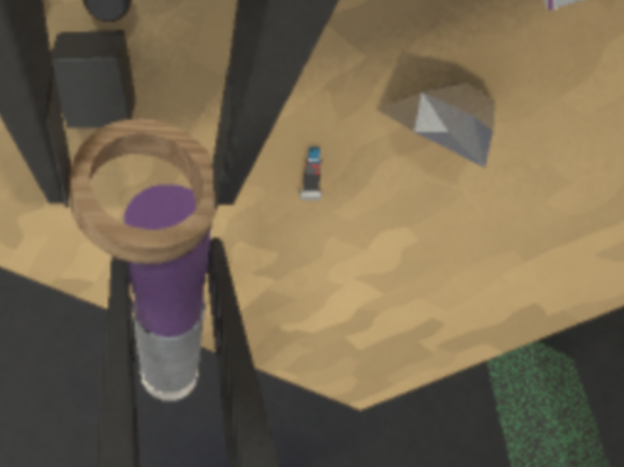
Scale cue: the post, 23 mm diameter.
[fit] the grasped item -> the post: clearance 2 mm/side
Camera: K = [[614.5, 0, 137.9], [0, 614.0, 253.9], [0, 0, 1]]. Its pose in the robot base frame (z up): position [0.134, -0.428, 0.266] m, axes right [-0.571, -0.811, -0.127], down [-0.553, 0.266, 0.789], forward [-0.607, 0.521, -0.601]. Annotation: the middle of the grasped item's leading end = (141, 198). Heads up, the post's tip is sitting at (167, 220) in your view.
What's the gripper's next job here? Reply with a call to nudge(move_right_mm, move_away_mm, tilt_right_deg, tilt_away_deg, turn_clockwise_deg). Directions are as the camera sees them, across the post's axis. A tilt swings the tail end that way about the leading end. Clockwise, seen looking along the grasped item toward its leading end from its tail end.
nudge(6.1, -0.6, -11, 1, 0)
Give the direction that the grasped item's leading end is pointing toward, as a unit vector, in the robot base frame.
[-0.70, 0.69, -0.15]
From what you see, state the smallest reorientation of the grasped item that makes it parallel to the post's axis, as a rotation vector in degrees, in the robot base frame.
[-2, 1, 11]
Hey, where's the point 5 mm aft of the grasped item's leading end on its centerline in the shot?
(145, 187)
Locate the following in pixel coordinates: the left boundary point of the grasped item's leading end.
(68, 194)
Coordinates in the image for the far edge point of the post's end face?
(165, 184)
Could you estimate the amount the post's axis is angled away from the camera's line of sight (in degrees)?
31.3 degrees
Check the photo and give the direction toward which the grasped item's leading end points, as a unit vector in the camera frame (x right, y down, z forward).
[-0.14, 0.46, 0.88]
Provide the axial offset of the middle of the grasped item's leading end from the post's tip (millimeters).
10 mm
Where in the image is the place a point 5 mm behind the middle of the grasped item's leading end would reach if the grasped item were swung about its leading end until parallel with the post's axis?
(141, 187)
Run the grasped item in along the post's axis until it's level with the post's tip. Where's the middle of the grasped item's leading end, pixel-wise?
(143, 219)
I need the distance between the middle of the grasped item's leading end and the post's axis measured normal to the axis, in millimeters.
6 mm
